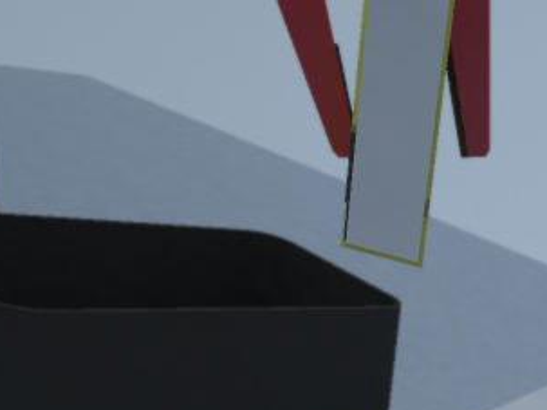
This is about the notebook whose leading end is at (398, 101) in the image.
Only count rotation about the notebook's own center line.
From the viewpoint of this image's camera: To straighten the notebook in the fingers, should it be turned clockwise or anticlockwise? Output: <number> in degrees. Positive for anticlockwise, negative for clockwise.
18
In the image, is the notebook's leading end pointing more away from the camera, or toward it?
toward
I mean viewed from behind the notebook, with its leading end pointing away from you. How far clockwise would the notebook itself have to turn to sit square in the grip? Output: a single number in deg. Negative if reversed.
18
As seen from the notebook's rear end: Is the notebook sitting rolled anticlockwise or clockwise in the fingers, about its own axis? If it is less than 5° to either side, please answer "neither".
anticlockwise
